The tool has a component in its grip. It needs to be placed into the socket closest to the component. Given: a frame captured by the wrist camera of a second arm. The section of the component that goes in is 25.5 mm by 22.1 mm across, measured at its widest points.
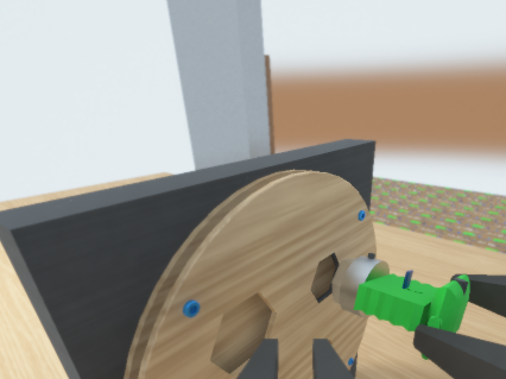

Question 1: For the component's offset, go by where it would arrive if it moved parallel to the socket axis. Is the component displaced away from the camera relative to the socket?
Yes
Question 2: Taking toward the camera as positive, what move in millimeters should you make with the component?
4.0 mm
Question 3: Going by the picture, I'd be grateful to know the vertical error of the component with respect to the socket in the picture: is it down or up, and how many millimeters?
Up, 2.3 mm
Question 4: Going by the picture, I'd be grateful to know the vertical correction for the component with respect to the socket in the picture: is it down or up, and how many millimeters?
Down, 2.3 mm
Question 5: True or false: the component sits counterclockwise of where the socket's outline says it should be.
False.
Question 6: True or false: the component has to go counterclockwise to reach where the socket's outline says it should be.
True.
